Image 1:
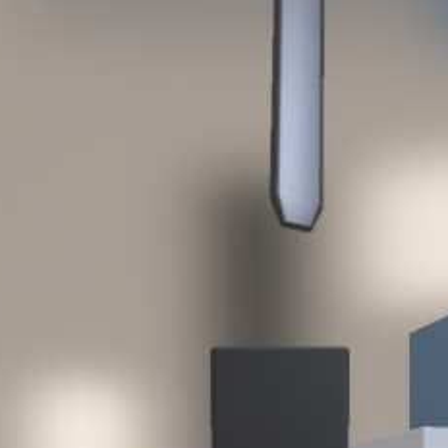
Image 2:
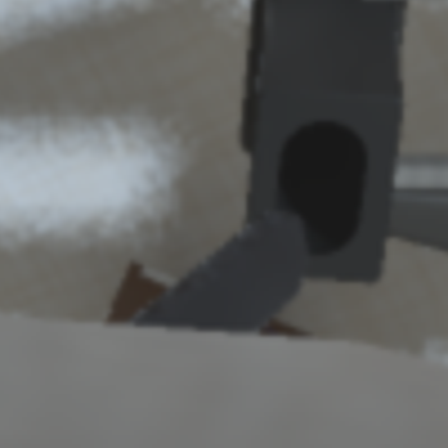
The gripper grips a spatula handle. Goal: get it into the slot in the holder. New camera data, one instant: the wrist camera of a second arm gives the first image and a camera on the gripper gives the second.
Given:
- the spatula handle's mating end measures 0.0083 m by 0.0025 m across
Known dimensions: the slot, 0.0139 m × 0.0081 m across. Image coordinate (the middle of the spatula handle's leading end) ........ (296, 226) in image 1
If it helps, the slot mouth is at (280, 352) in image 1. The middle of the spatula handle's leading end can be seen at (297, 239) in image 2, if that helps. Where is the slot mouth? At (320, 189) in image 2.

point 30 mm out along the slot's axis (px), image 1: (280, 136)
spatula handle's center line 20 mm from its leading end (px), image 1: (297, 112)
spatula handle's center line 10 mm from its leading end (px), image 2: (252, 278)
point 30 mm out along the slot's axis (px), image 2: (318, 324)
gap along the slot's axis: 18 mm
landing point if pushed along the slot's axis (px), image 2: (299, 164)
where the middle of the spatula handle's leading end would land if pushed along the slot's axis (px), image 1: (296, 353)
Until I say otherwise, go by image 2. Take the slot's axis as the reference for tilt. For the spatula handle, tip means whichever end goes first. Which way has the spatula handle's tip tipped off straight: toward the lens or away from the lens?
Away from the lens, by 3°.
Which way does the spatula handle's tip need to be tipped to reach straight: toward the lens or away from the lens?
Toward the lens, by 3°.
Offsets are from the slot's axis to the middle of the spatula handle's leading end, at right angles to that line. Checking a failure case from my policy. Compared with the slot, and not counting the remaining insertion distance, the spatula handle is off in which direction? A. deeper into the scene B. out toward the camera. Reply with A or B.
B
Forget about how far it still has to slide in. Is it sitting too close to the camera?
Yes
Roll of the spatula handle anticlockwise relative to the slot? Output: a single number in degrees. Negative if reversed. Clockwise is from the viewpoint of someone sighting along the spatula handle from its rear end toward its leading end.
18
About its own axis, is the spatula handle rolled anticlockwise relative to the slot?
yes
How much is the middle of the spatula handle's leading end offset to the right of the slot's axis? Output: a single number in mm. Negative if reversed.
-2
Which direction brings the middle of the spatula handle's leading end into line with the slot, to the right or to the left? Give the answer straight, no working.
right
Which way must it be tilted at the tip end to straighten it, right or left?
left
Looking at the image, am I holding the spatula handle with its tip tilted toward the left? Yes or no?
No
